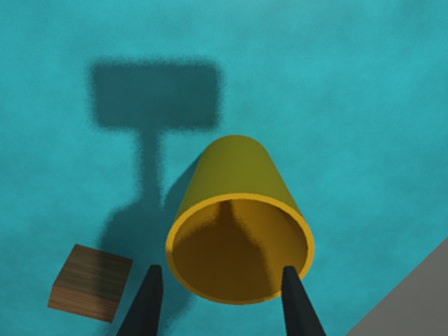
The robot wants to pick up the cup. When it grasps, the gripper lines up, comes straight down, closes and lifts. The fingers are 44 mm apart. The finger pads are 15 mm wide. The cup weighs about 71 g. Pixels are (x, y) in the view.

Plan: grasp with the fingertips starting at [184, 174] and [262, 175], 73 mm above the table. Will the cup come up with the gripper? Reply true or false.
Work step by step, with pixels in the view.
Way in: a finger hits the cup at [271, 197].
Answer: false
